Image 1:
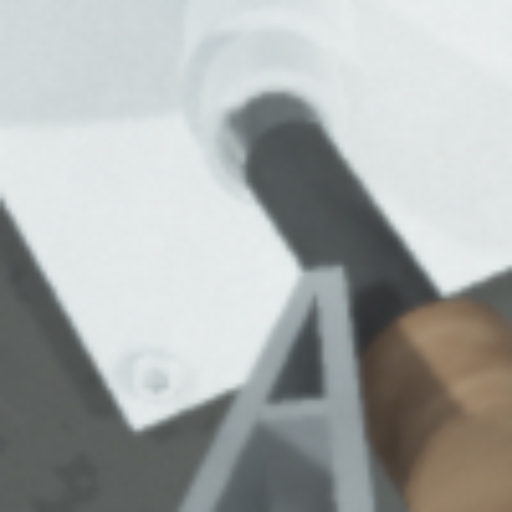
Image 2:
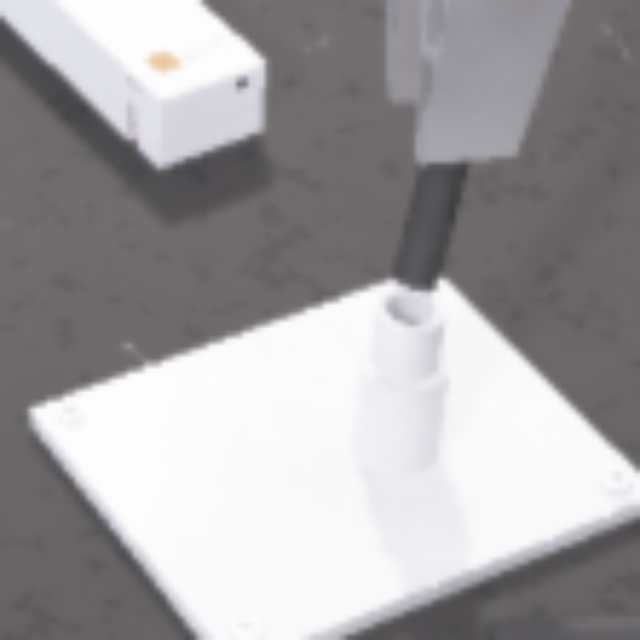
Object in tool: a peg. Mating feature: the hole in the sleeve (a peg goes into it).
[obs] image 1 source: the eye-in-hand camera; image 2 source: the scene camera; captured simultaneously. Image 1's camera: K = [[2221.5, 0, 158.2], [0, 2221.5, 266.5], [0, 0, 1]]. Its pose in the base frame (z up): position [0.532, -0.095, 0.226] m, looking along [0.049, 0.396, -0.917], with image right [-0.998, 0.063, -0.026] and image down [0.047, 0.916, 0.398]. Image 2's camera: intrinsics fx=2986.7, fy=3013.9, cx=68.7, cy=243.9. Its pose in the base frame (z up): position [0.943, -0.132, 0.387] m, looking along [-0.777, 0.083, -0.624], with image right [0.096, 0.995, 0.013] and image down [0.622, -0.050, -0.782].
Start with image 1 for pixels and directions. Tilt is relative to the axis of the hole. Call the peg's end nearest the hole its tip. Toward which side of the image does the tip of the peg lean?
Left
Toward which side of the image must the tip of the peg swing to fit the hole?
Right
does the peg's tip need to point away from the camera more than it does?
yes
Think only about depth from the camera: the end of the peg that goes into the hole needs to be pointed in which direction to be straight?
Away from the camera
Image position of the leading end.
(288, 162)
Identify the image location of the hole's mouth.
(275, 141)
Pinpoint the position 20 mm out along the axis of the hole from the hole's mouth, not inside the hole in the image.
(280, 226)
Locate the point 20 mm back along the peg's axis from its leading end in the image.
(376, 290)
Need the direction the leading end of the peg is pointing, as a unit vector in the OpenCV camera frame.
[-0.31, -0.56, 0.77]
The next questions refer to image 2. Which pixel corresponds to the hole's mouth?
(410, 306)
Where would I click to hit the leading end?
(414, 283)
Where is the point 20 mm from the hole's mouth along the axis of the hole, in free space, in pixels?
(420, 219)
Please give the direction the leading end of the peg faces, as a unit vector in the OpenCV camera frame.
[-0.20, 0.93, 0.31]
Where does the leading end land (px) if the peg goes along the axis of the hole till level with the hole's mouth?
(412, 302)
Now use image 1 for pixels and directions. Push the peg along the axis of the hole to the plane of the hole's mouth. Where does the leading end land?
(287, 144)
